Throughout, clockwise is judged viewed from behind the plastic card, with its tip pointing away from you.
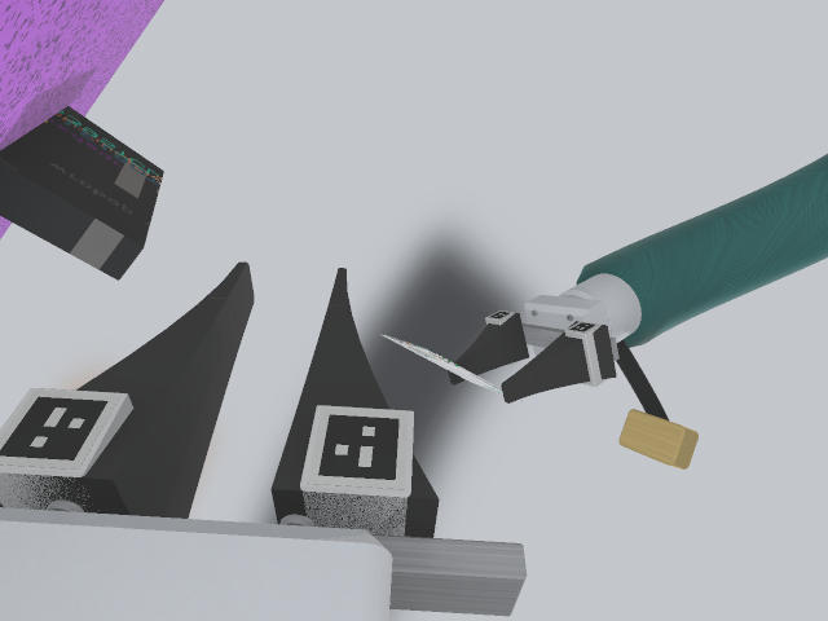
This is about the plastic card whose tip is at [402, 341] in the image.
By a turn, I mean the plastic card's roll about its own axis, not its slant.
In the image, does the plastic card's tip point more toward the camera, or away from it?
toward

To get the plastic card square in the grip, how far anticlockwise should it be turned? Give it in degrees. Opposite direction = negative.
-2
